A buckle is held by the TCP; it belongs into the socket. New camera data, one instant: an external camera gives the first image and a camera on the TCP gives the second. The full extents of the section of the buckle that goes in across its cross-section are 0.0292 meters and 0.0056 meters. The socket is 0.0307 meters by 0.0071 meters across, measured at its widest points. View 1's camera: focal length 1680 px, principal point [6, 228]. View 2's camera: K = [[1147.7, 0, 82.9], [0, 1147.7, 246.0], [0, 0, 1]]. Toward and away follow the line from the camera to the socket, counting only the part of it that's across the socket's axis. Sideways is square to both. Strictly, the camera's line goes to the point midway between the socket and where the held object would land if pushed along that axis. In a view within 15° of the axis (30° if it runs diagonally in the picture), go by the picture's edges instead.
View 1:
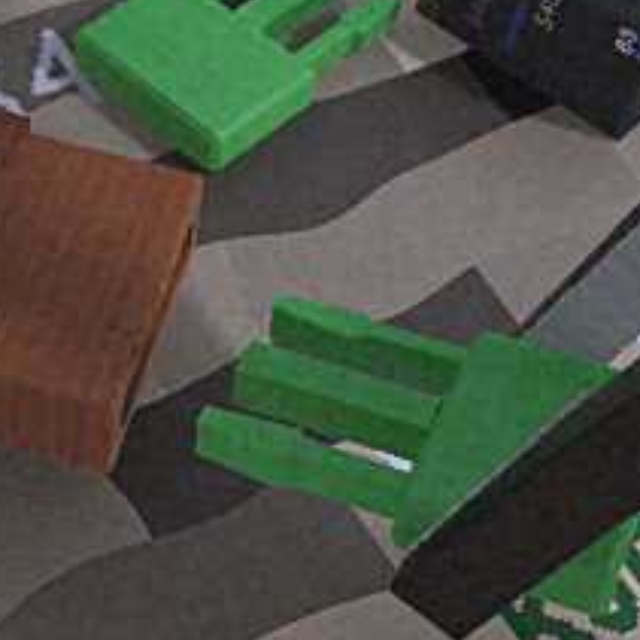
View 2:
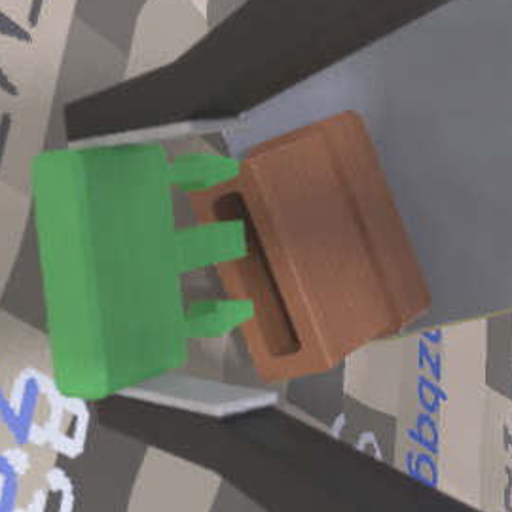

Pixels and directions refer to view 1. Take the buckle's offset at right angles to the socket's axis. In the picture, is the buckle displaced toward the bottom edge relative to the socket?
Yes

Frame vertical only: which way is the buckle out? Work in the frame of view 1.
Toward the bottom

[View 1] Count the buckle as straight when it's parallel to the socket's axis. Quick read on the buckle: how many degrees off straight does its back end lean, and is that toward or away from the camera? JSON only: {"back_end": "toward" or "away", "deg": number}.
{"back_end": "toward", "deg": 10}

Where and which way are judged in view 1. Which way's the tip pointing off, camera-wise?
Away from the camera.

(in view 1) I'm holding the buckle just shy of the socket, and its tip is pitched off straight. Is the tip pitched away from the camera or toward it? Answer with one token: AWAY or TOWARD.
AWAY

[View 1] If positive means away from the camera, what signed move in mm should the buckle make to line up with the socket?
+10.4 mm
